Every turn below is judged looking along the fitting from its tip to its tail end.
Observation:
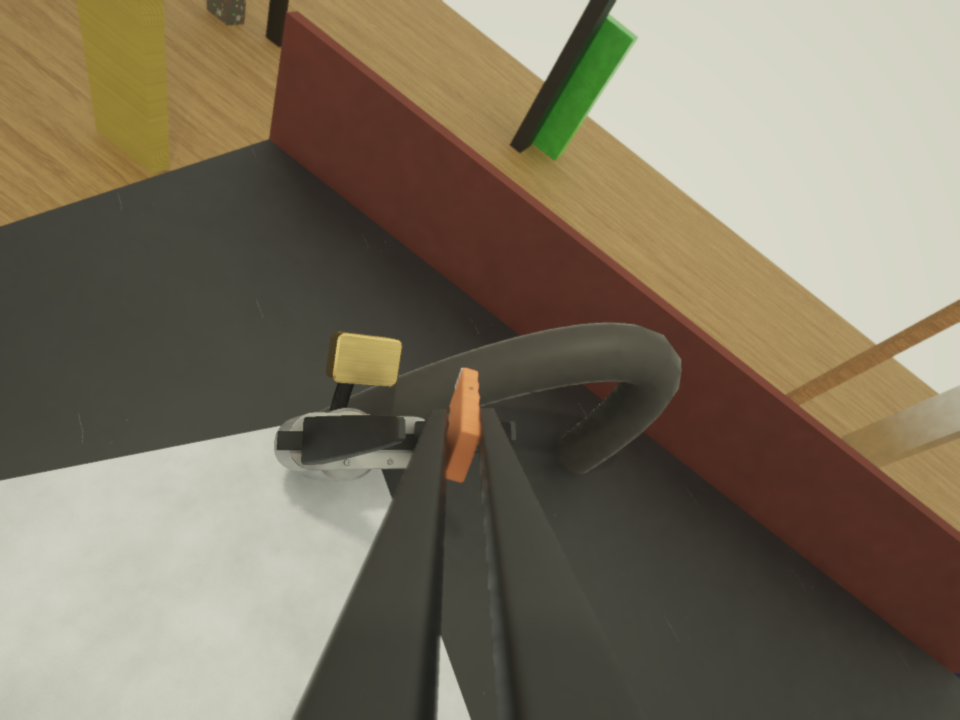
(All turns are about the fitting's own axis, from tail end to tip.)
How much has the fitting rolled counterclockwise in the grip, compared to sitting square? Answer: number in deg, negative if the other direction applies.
19
